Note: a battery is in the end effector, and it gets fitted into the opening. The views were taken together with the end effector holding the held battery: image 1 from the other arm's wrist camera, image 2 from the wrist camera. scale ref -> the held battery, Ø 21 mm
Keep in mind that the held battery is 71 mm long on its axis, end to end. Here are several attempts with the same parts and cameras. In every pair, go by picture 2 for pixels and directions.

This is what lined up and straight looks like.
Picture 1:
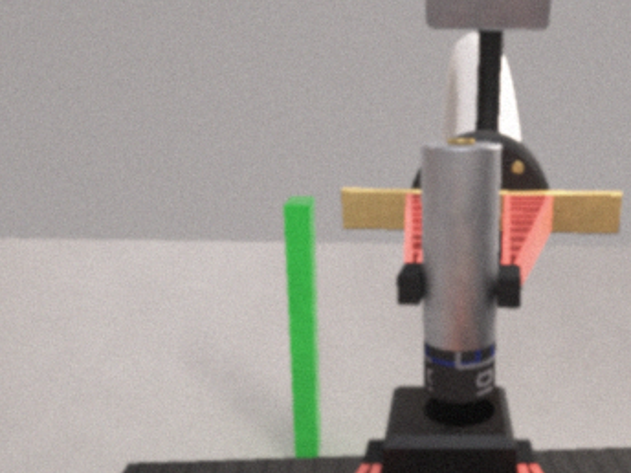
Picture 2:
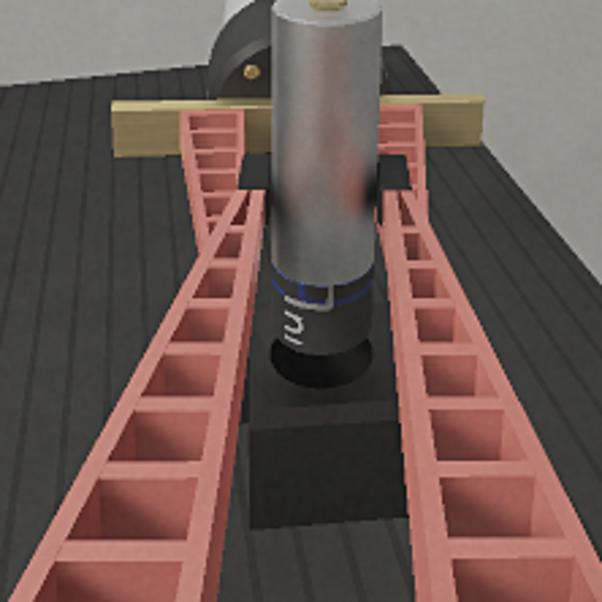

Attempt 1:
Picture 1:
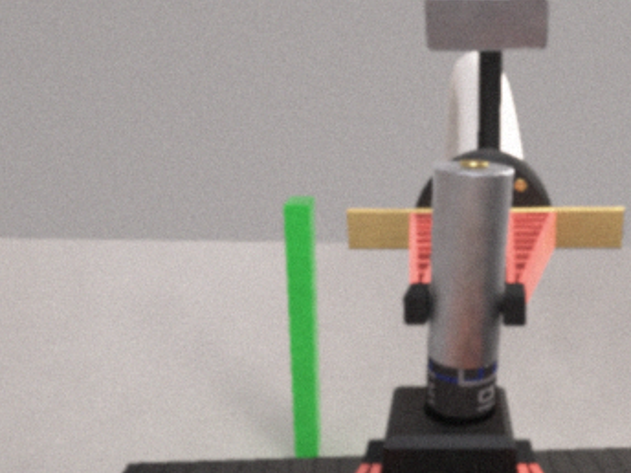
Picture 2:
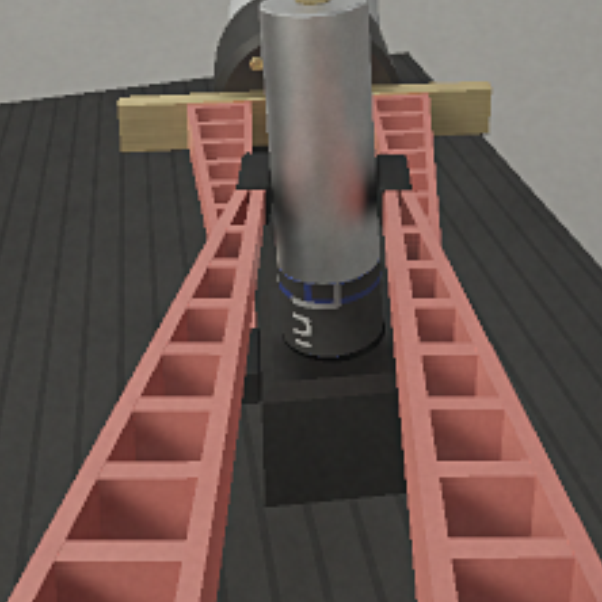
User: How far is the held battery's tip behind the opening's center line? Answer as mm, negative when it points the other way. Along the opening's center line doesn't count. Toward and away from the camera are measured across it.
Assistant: -2.1
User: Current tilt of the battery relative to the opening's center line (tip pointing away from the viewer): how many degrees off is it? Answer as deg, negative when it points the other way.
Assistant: -2
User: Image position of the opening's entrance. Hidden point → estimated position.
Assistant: (333, 327)

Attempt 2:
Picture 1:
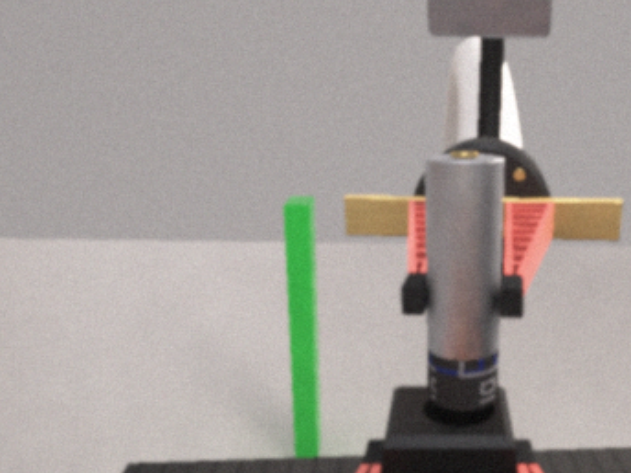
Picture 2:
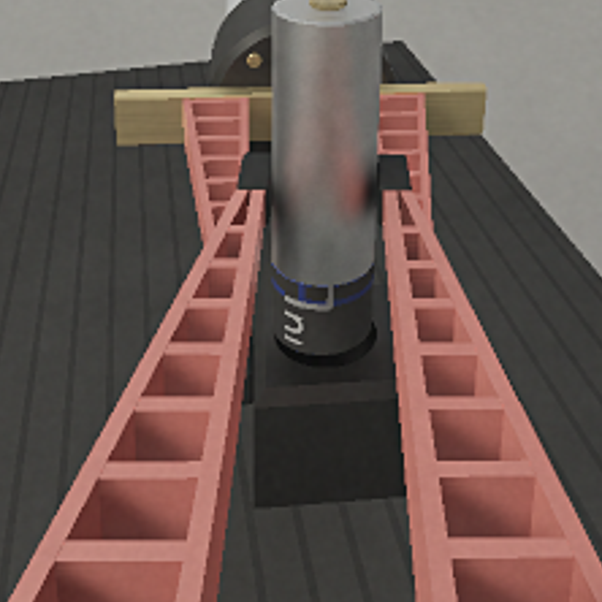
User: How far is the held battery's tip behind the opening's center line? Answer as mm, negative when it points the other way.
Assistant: -1.8
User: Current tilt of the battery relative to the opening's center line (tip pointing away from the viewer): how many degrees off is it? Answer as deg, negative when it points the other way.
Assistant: 0
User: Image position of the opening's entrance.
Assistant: (325, 332)

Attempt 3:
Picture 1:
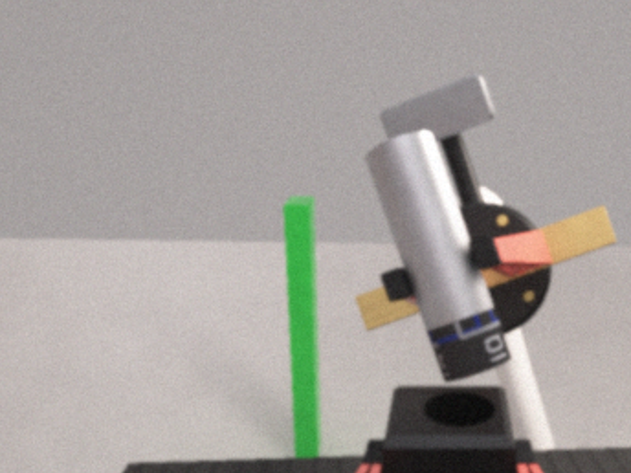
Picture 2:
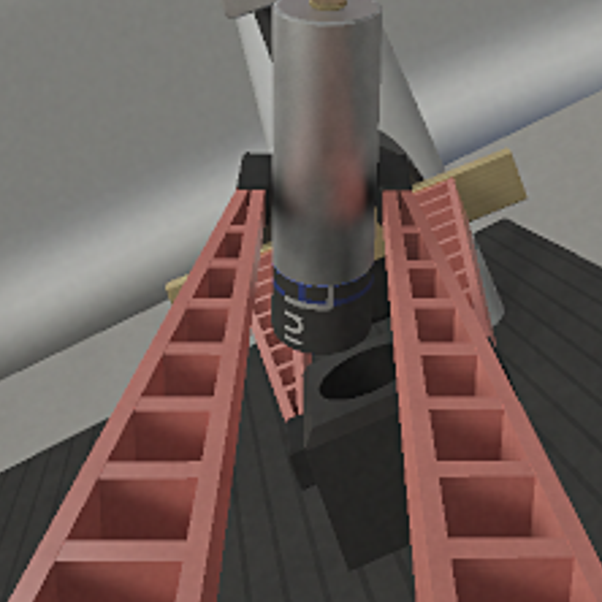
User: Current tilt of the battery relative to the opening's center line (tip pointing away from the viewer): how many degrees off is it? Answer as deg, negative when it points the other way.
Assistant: 20
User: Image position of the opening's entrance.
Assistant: (367, 370)

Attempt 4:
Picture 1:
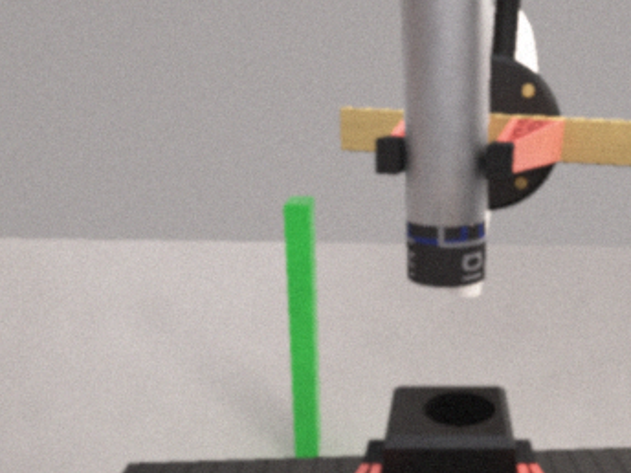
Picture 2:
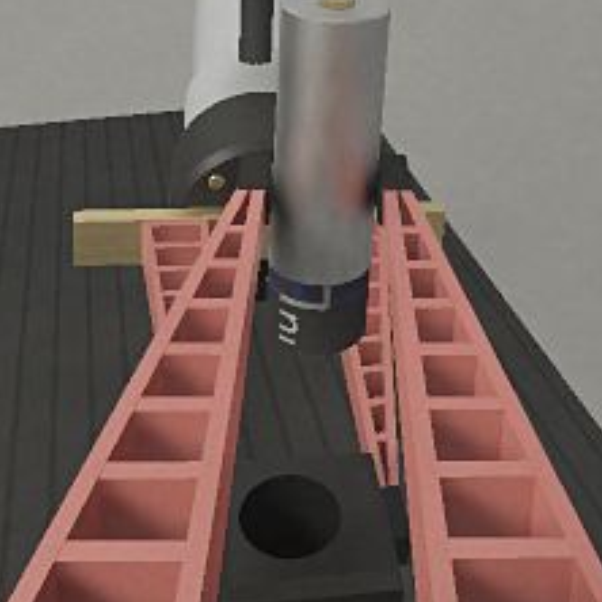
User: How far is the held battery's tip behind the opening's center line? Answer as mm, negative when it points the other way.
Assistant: 5.9
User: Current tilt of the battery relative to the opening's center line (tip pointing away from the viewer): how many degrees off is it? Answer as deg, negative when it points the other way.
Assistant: 0
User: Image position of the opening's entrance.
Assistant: (290, 514)
